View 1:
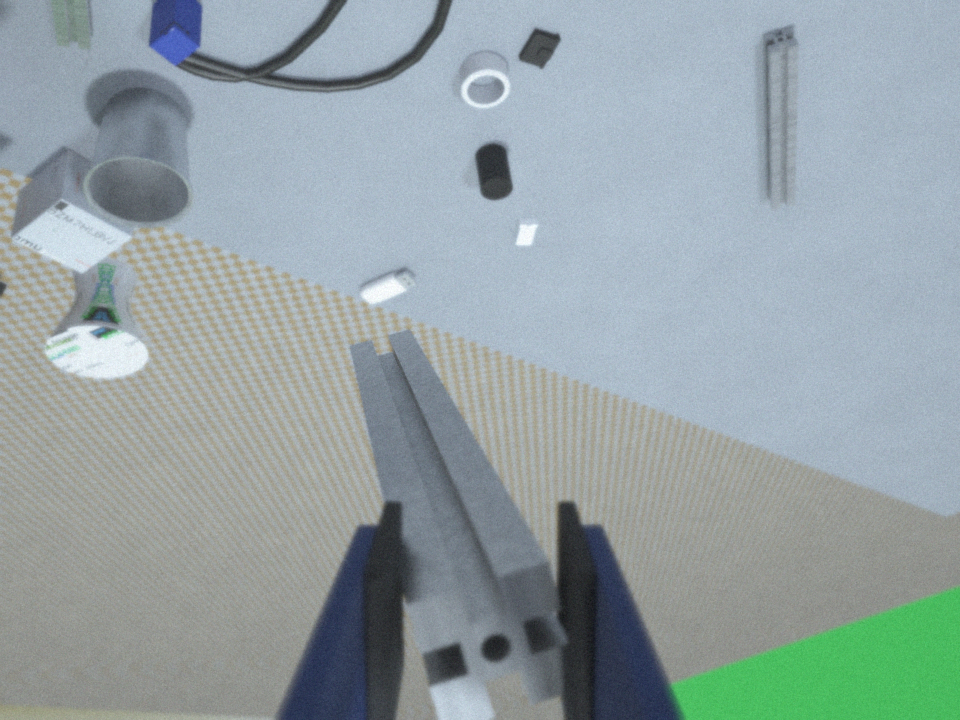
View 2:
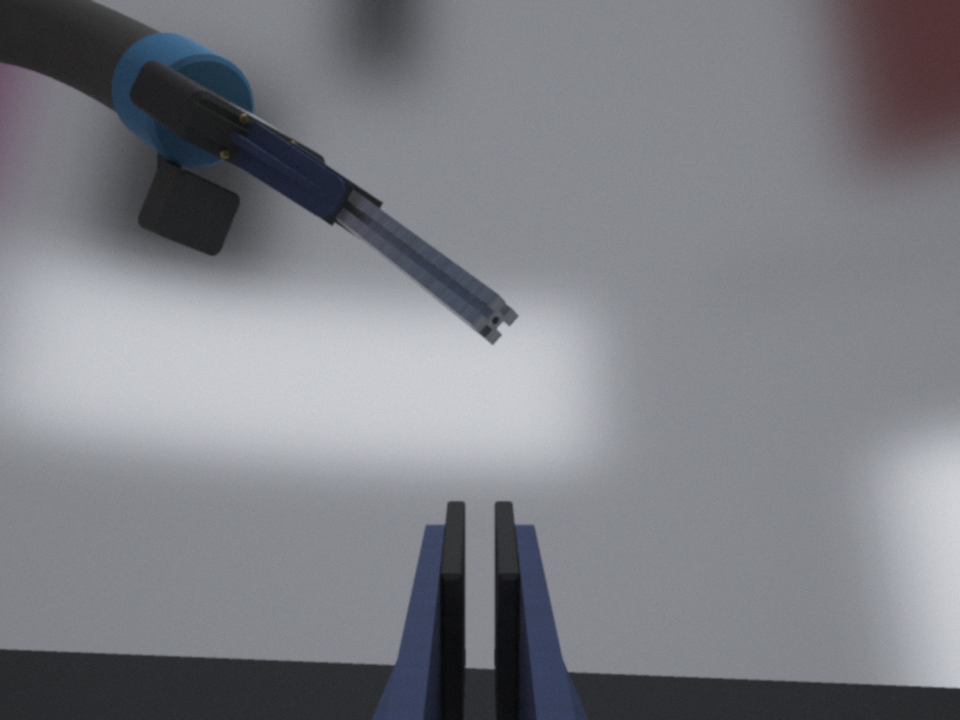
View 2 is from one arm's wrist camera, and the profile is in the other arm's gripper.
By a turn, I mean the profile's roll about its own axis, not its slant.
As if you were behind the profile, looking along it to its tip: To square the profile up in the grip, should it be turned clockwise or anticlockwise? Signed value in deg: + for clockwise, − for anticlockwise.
13.7
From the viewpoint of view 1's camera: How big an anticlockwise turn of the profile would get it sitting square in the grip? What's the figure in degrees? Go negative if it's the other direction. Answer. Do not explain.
-13.7
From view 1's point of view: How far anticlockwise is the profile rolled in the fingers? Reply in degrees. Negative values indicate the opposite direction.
13.7
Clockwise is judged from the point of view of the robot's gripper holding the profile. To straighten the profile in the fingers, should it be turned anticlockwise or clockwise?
clockwise
